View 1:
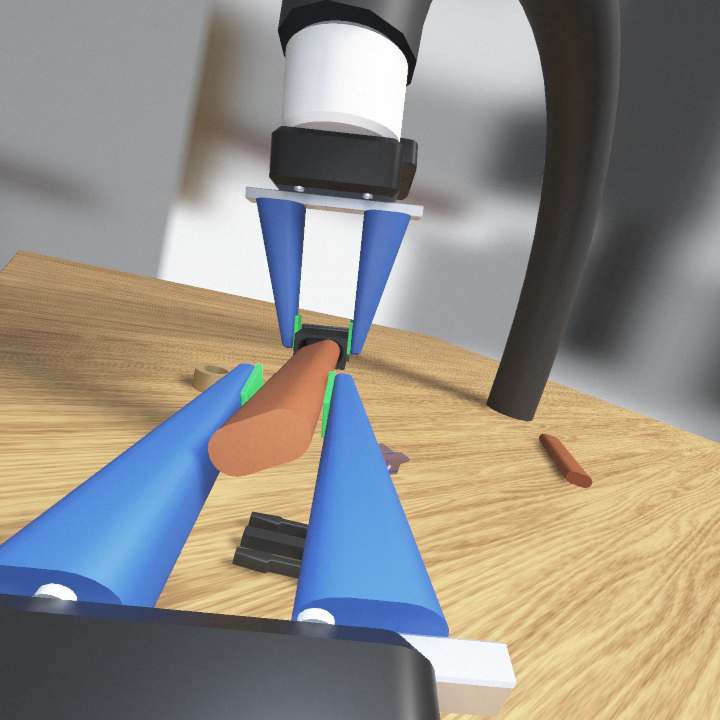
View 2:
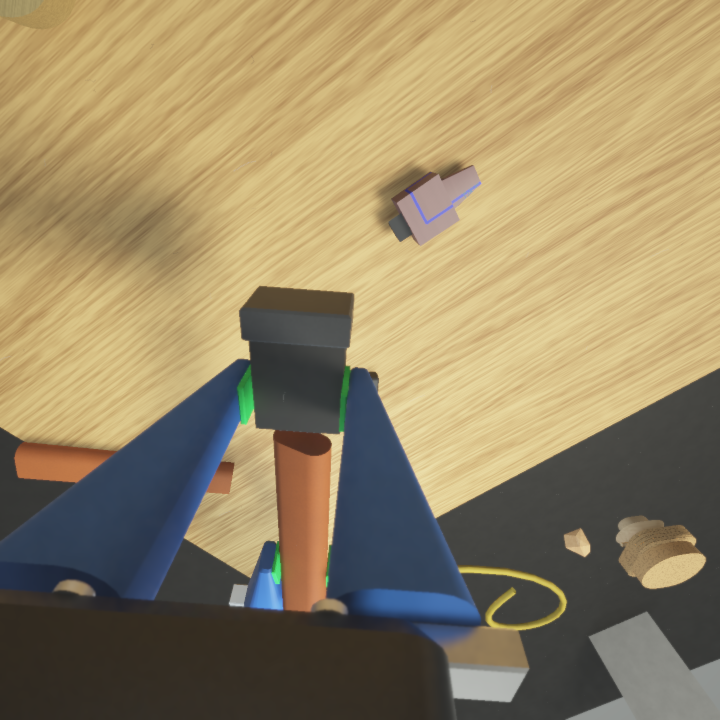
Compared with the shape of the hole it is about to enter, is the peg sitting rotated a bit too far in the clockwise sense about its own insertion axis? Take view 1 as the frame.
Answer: No
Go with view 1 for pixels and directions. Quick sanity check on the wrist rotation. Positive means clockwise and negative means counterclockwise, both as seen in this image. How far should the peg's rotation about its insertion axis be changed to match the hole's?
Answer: 25°
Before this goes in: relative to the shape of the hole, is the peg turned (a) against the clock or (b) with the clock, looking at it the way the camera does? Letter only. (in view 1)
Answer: a
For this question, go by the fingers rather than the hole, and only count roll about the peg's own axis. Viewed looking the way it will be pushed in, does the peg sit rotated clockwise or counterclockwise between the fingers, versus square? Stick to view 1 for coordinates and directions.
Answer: counterclockwise
